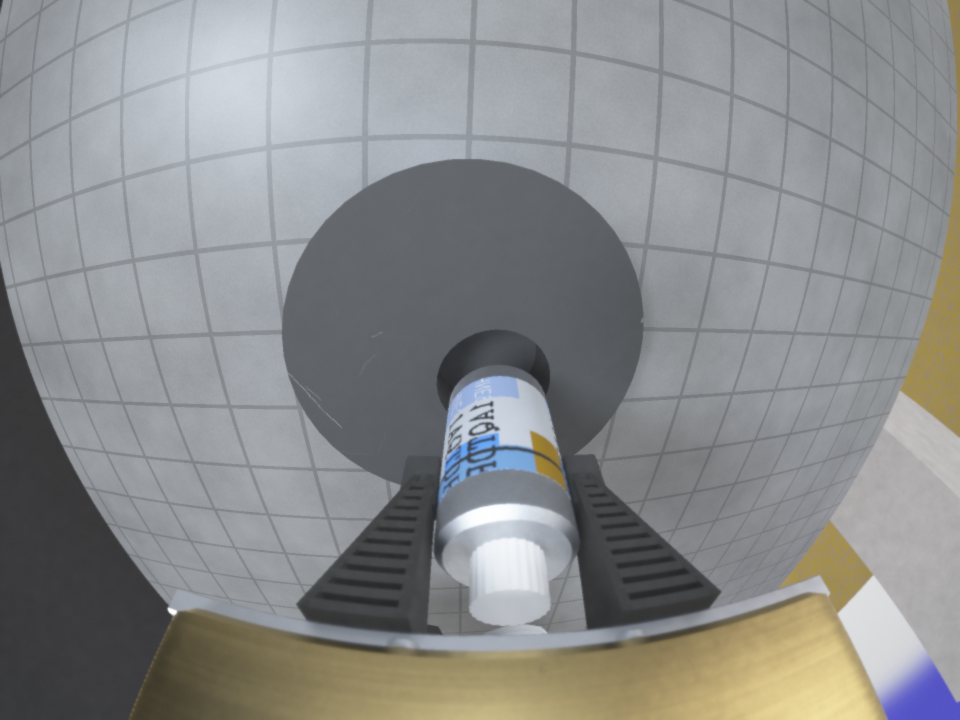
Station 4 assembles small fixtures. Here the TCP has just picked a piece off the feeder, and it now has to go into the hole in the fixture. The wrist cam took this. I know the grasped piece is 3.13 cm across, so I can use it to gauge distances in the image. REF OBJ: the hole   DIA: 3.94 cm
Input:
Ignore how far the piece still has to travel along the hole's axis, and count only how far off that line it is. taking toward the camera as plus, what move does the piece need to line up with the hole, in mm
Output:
+2.6 mm
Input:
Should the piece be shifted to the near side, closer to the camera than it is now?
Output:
Yes
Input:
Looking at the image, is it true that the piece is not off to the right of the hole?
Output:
Yes
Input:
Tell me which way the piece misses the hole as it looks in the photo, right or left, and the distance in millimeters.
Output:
Left, 0.8 millimeters
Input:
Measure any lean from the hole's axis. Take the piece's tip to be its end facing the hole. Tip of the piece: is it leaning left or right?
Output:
Right.
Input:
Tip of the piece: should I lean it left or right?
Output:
Left.
